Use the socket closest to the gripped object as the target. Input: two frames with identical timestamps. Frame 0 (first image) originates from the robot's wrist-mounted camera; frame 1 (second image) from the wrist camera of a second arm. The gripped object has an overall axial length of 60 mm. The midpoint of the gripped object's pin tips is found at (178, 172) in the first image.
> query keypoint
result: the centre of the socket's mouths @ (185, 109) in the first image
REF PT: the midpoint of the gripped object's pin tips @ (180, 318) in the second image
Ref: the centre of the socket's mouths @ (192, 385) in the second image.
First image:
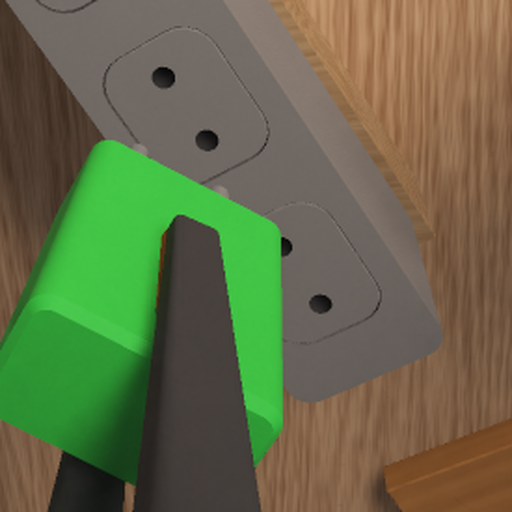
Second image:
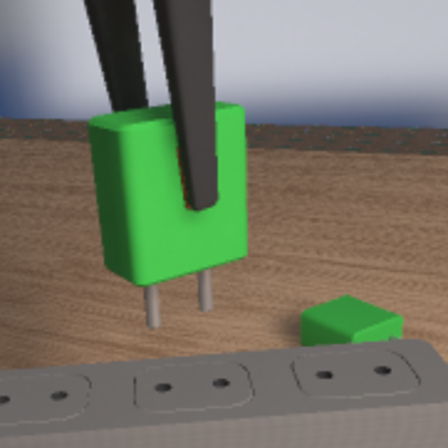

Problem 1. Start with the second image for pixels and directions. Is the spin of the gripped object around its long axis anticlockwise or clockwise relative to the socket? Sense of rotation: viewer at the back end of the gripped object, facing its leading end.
Anticlockwise
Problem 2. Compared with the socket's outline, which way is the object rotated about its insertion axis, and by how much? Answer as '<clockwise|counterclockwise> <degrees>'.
counterclockwise 30
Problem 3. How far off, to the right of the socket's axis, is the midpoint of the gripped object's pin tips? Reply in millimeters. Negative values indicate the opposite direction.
-2.2
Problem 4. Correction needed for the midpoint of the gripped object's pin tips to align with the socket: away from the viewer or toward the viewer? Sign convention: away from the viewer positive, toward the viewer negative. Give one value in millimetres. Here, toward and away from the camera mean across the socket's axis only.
-0.1
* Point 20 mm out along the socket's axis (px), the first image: (175, 154)
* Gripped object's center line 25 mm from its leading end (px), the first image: (162, 249)
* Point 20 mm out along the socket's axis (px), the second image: (188, 329)
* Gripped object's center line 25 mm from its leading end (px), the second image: (175, 239)
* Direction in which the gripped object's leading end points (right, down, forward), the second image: [0.07, 0.86, 0.50]
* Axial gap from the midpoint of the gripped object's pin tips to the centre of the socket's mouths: 24.0 mm
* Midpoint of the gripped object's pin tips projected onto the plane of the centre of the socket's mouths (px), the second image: (185, 385)
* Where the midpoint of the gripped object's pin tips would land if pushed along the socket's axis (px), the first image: (190, 117)
